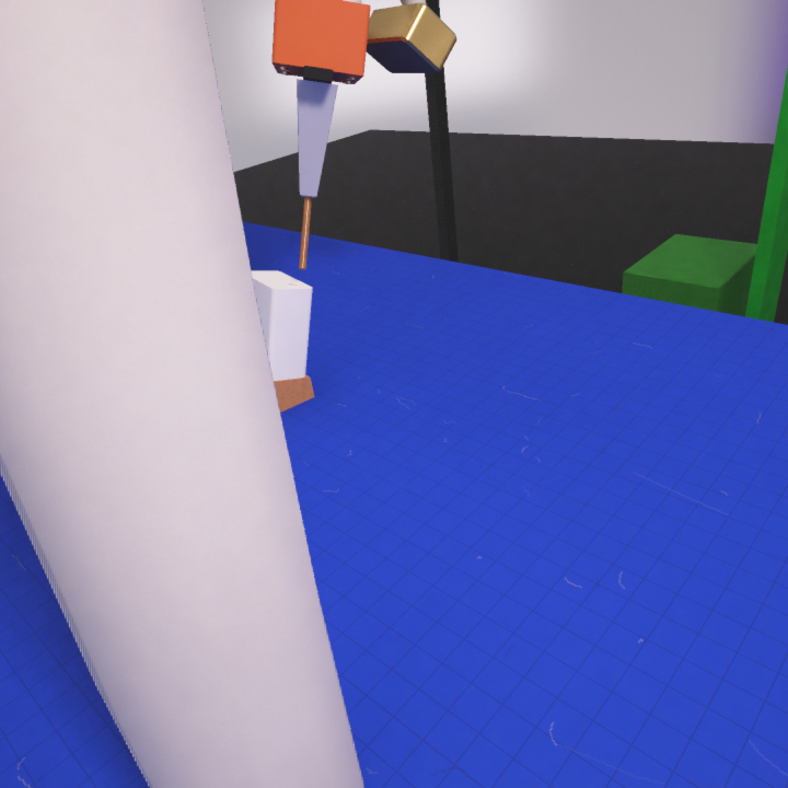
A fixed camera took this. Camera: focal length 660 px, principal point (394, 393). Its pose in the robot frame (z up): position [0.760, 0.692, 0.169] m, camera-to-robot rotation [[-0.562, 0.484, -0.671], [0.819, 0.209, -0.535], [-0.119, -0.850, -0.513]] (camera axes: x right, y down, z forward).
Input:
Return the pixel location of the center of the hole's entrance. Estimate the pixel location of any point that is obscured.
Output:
(292, 284)
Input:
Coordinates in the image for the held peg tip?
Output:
(302, 268)
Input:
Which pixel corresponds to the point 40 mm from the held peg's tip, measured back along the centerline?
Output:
(307, 203)
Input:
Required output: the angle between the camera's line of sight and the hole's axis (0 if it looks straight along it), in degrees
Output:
77.5°
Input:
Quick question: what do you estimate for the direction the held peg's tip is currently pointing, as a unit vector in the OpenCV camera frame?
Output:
[-0.08, 1.00, -0.03]
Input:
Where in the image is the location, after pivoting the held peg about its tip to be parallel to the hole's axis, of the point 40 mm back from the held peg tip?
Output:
(307, 200)
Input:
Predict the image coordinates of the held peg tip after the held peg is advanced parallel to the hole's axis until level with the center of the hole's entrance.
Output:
(301, 285)
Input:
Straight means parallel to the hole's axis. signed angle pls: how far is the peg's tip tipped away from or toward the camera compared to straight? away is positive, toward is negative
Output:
-22.9°
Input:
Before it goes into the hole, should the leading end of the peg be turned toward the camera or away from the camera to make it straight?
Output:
away
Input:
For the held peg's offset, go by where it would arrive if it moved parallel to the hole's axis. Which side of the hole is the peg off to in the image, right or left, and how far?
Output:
Right, 5.0 mm
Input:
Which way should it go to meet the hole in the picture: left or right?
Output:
Left
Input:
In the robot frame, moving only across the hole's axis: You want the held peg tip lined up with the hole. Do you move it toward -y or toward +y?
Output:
-y
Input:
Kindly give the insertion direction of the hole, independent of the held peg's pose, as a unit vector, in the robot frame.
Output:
[0.28, -0.10, -0.96]
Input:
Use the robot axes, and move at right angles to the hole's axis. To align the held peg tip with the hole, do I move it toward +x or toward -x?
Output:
+x
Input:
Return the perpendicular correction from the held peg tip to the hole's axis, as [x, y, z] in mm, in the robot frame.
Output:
[2.8, -4.0, 1.2]
